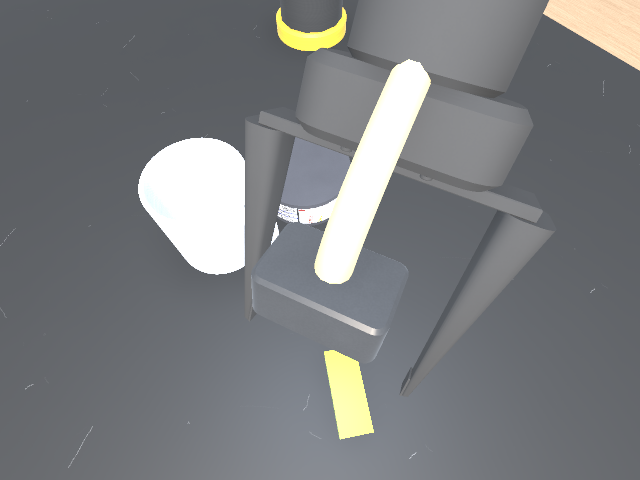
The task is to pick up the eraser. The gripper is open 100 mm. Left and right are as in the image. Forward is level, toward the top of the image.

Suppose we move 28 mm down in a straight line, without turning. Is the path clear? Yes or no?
Yes
